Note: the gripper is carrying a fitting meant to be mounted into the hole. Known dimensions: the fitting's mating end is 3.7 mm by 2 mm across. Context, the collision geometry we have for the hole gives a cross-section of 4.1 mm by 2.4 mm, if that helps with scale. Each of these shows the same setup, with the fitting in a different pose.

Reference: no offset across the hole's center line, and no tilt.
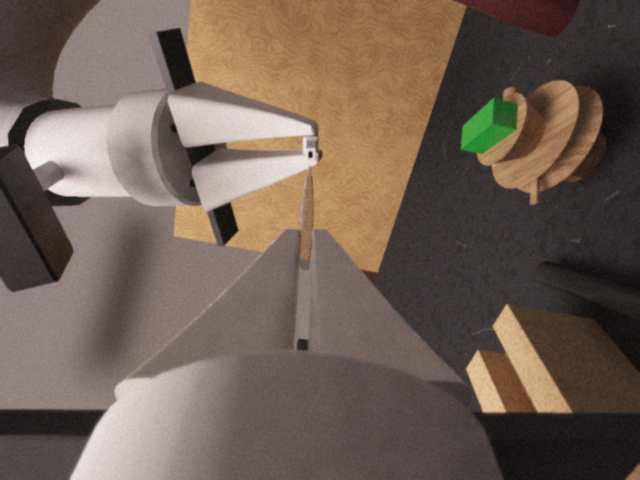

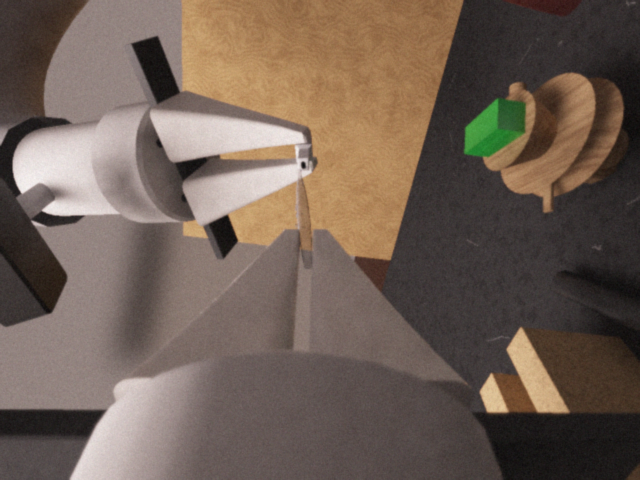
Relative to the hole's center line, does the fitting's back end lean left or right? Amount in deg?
4° right

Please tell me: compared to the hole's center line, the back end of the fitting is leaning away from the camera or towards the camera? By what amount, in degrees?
4° towards
